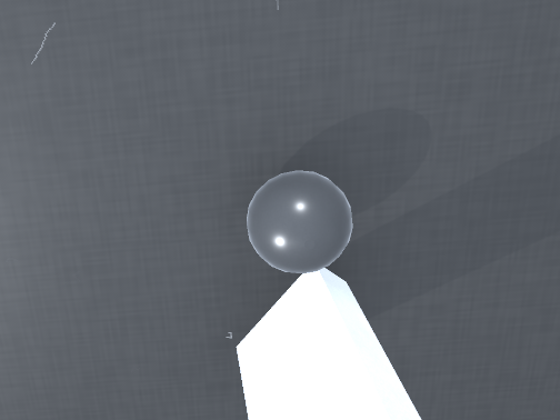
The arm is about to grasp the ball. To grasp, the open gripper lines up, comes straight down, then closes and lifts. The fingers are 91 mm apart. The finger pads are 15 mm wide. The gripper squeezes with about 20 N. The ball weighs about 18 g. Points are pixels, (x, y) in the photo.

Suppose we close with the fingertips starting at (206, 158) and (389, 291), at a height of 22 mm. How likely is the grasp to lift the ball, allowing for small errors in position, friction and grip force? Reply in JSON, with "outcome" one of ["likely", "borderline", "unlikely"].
{"outcome": "likely"}
